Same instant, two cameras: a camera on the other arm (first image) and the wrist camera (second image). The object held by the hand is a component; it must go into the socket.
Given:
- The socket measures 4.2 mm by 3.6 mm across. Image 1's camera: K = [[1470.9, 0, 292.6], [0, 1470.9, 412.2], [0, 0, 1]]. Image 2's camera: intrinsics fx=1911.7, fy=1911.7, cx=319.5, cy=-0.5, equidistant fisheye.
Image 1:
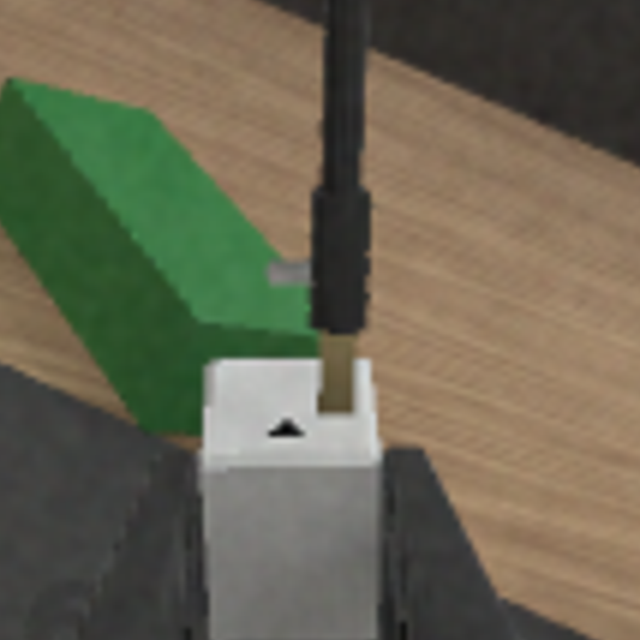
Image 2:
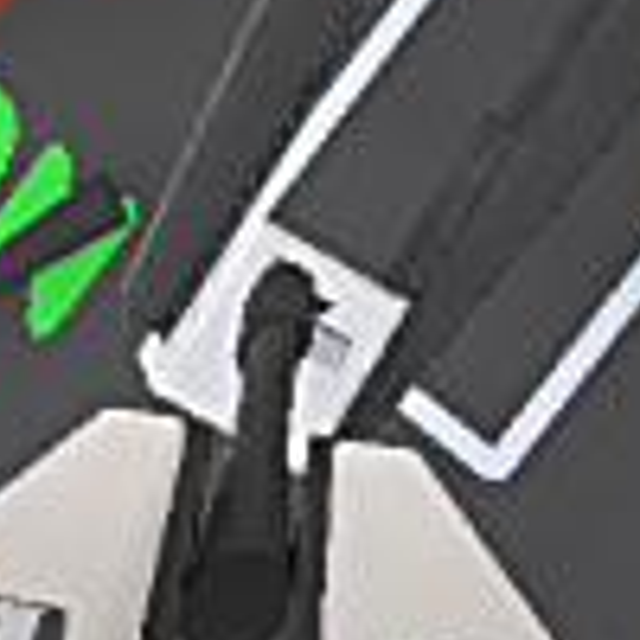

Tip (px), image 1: (335, 412)
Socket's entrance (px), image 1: (285, 430)
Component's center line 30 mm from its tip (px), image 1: (343, 101)
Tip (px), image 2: (284, 268)
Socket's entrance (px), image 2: (313, 306)
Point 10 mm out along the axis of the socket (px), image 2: (330, 318)
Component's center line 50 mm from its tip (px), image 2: (252, 495)
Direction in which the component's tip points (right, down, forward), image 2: [0.03, -0.19, 0.98]
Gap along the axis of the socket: 3 mm
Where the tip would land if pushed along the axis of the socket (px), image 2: (280, 265)
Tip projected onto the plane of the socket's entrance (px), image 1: (335, 439)
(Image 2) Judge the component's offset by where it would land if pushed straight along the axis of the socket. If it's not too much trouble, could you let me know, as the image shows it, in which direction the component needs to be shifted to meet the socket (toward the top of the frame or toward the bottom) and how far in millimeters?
Toward the bottom of the frame, 4 mm
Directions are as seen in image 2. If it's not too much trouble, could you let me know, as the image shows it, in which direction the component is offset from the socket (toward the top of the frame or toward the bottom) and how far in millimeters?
Toward the top of the frame, 4 mm
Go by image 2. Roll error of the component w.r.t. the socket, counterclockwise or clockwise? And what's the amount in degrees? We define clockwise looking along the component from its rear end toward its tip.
Unclear from this view: probably between 24 deg clockwise and 17 deg counterclockwise. A closer look or another angle would help.
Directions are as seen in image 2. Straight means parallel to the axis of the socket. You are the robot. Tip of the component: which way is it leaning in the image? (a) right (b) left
a
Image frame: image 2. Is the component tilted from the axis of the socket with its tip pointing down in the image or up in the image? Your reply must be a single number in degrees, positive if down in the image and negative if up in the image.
-13
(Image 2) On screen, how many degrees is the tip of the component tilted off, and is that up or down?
13°, up
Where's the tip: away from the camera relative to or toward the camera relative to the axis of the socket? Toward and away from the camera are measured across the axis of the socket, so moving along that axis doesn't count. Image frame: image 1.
Toward
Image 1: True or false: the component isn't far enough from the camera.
True
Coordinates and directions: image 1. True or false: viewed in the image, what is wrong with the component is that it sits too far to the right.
True
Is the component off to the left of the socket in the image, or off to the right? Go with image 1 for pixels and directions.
It's off to the right.
